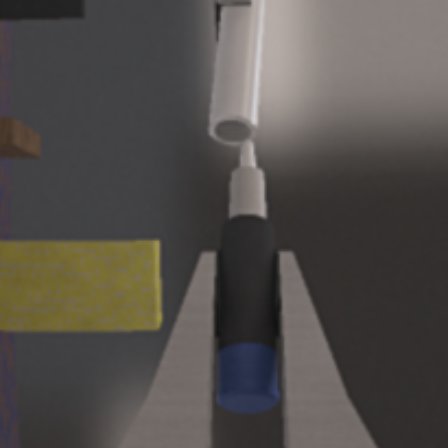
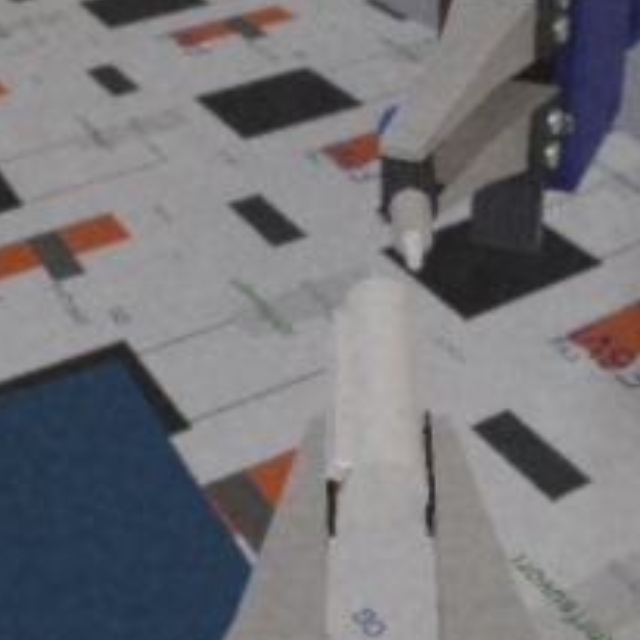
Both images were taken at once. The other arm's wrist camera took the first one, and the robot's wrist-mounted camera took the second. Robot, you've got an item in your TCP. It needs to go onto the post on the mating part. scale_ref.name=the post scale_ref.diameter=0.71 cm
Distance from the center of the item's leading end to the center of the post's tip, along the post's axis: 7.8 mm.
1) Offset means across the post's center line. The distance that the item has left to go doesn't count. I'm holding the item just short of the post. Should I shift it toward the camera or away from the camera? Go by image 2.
I should shift it toward the camera.
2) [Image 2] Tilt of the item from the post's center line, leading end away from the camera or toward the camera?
away
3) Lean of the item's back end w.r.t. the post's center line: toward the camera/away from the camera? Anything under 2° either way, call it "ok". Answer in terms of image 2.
toward
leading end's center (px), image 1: (232, 131)
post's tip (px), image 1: (247, 143)
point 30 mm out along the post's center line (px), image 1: (247, 38)
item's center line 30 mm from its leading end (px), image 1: (241, 31)
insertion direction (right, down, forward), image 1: [0.00, 0.74, -0.67]
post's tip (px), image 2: (414, 263)
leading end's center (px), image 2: (378, 306)
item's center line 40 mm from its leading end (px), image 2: (383, 453)
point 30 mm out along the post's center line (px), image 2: (422, 368)
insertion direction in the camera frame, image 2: [0.01, -0.42, 0.91]
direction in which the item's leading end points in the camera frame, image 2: [0.00, -0.37, 0.93]
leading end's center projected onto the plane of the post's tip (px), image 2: (377, 281)
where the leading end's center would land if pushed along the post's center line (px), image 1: (232, 160)
